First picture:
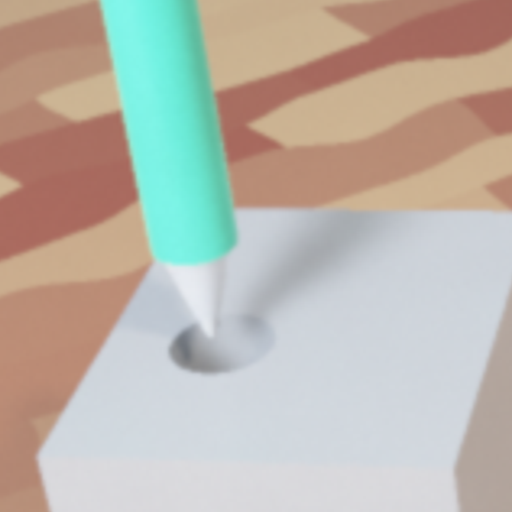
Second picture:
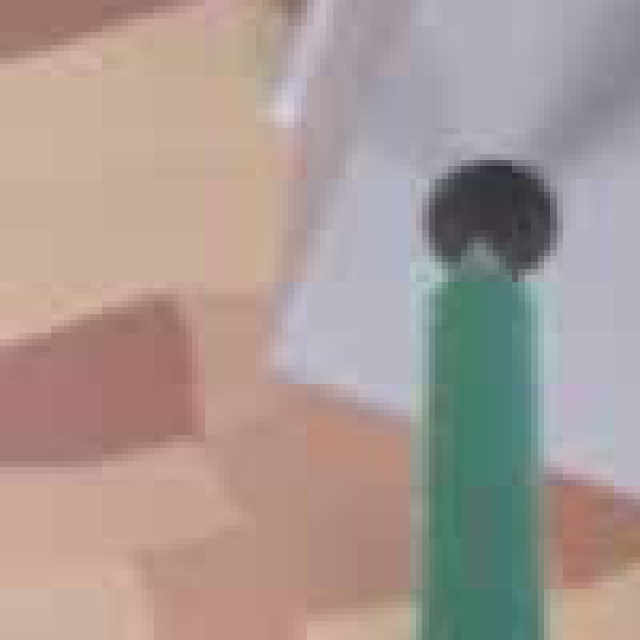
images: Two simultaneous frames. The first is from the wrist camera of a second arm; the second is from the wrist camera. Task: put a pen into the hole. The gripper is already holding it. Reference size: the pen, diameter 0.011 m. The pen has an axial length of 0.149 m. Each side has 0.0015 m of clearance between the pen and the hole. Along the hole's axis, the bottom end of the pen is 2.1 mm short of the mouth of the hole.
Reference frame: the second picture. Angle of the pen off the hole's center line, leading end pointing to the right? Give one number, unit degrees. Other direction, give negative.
0
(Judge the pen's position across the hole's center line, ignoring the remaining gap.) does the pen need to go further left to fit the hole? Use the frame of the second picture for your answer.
no
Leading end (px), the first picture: (212, 335)
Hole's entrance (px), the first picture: (222, 343)
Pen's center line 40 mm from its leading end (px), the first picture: (159, 53)
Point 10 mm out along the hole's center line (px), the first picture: (210, 278)
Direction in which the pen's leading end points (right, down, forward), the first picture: [0.06, 0.85, 0.52]
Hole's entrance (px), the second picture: (492, 223)
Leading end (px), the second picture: (480, 241)
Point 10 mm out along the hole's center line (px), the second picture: (492, 277)
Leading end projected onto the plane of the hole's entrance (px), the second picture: (480, 230)
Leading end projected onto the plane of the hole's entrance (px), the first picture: (214, 348)
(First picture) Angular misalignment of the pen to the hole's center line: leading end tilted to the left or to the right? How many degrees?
0 degrees
